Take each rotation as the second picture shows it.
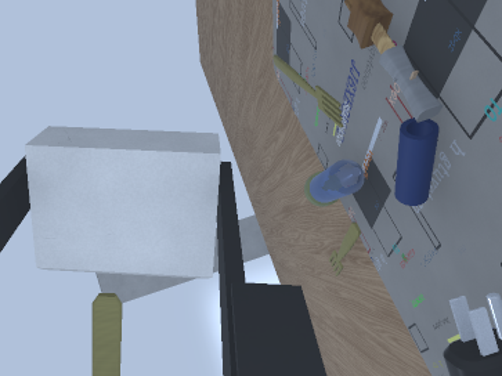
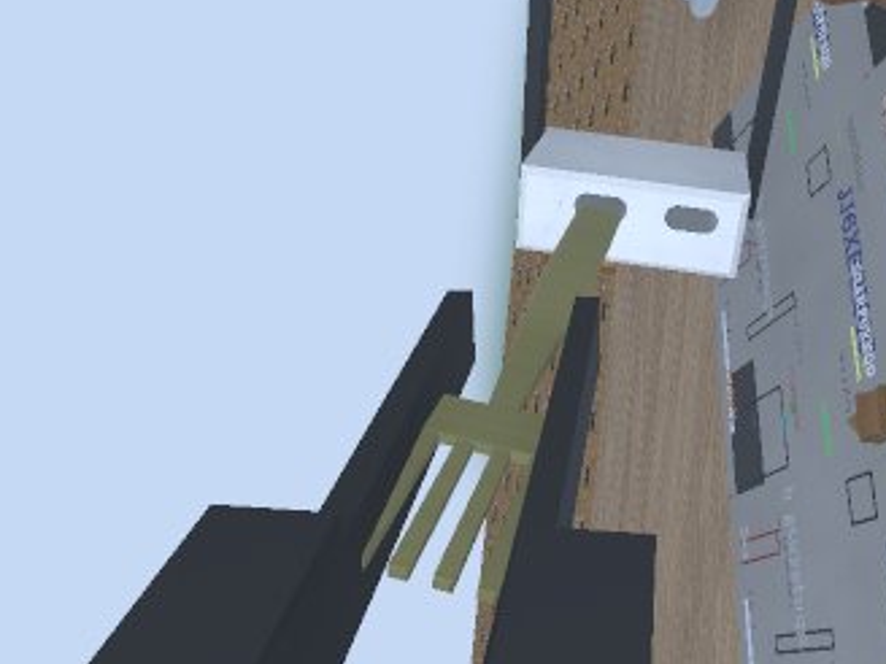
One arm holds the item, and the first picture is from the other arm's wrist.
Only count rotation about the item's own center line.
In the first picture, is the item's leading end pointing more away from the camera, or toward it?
Toward

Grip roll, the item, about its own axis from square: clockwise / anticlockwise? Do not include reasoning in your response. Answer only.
Clockwise
